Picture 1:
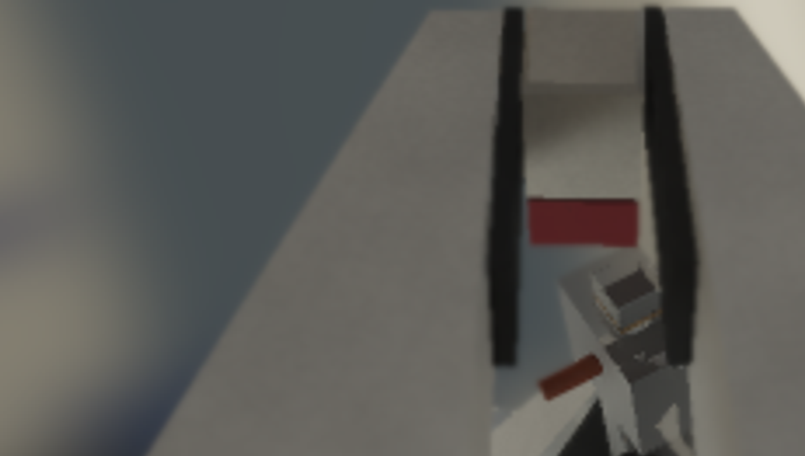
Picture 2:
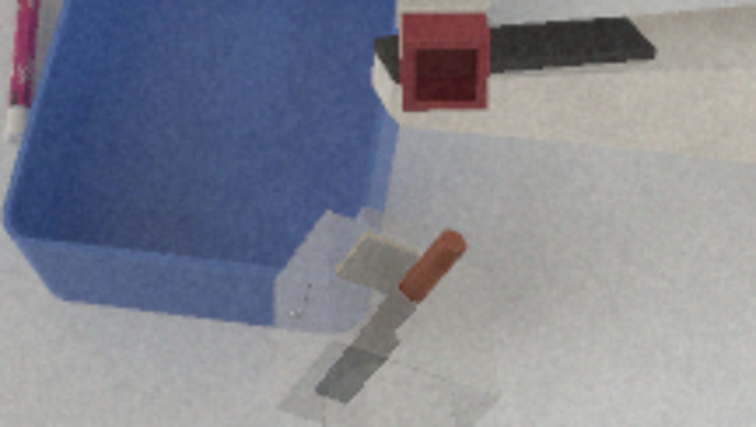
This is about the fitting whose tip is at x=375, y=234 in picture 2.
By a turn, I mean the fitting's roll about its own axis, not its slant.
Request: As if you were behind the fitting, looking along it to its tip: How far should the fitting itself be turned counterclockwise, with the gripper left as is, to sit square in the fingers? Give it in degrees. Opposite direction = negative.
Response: 31
